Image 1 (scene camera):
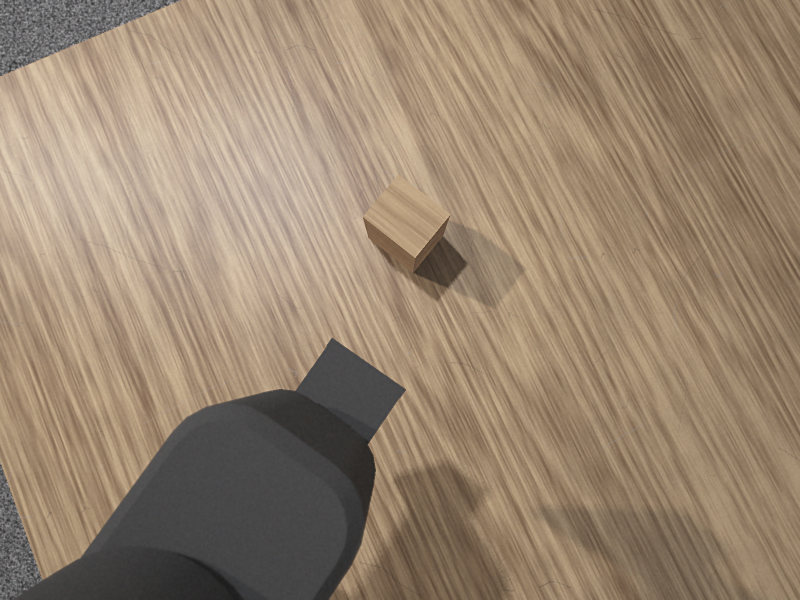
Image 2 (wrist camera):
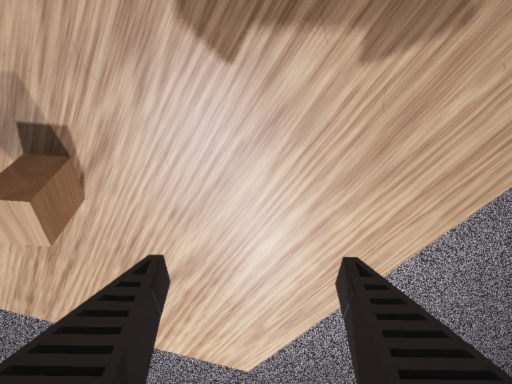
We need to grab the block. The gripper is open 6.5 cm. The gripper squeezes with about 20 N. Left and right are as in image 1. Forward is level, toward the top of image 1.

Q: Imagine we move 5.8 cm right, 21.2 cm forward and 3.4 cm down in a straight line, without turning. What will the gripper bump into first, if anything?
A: Nothing
